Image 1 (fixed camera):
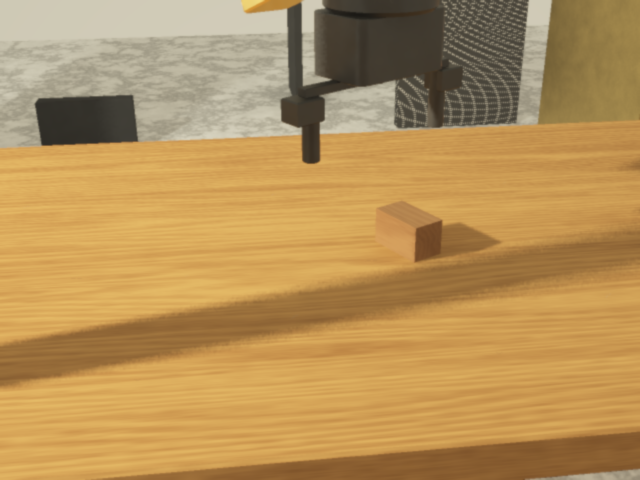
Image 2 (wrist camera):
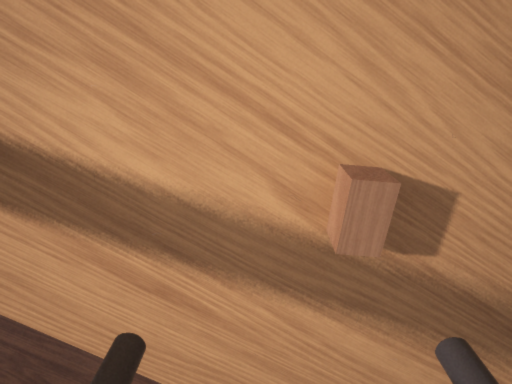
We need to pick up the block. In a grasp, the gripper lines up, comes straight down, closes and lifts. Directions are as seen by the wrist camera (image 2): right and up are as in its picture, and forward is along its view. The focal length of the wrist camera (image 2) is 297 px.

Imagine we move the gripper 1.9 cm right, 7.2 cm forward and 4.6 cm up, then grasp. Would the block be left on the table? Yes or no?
No

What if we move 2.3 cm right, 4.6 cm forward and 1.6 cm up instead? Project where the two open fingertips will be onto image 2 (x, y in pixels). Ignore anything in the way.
(223, 266) and (425, 268)

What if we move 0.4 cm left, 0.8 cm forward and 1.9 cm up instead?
(143, 285) and (411, 288)
